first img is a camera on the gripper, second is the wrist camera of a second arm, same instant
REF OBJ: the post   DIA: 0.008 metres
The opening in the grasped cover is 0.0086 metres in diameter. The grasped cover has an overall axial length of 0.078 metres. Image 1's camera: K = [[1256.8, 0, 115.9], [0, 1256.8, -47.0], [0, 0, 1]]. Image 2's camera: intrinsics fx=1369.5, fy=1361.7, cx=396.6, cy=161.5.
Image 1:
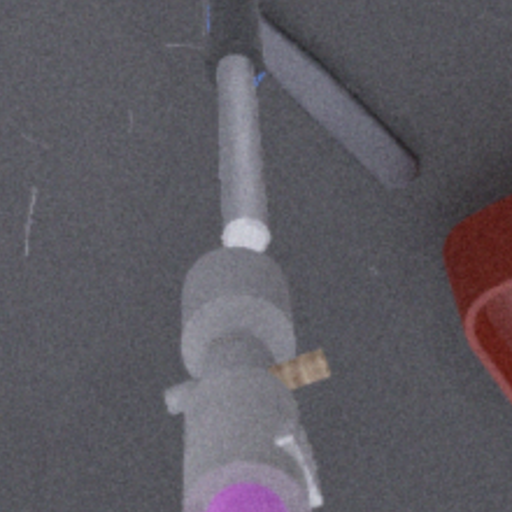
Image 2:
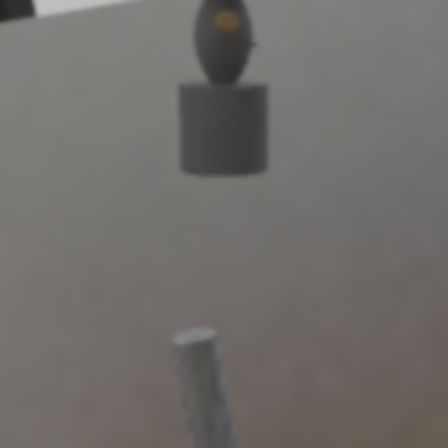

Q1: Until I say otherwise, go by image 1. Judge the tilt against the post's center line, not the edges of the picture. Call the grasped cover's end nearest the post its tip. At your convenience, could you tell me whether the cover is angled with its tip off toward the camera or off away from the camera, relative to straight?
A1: Away
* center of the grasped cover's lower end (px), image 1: (235, 294)
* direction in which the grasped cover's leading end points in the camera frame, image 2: [-0.01, 0.99, 0.13]
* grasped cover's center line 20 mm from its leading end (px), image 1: (239, 365)

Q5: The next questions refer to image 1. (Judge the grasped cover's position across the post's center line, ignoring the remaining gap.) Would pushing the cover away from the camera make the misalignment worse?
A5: No
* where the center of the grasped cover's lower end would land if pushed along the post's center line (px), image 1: (230, 190)
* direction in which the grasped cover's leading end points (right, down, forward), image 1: [0.07, -0.21, 0.98]
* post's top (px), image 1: (246, 240)
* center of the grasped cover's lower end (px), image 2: (223, 170)
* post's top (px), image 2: (193, 332)
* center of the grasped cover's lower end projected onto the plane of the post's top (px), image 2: (251, 321)
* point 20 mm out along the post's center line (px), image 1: (251, 317)
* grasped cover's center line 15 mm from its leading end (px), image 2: (223, 85)
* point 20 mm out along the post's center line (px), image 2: (172, 222)
